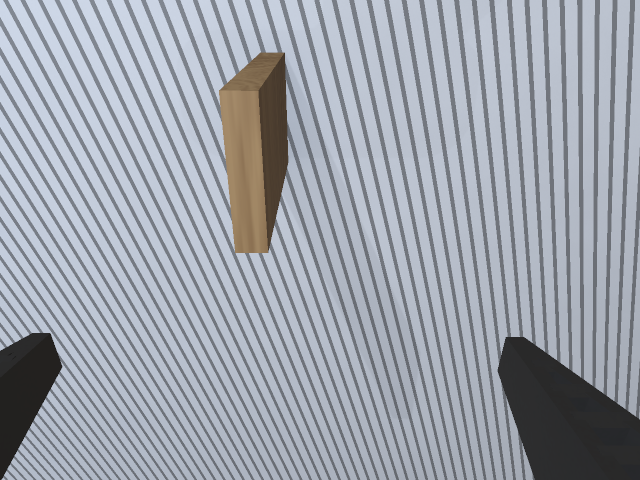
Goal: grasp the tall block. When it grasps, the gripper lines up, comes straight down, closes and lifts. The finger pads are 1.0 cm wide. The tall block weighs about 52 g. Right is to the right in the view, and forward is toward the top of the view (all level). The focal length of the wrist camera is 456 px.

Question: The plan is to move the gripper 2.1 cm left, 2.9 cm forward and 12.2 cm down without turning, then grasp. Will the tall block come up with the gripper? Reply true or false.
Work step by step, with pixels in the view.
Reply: Open fingertips: (139, 96) and (367, 97)
Their height above the table: 6.6 cm
Way in: clear.
The fingers overlap it by 4.3 cm from their tips.
Width at the pads: 1.3 cm
Once gripped, the pads press on it head-on.
Weight: about 52 g
Center of mass: (263, 136), 2.0 cm horizontally from the middle of where it's gripped
The pads can hold that.
Answer: true
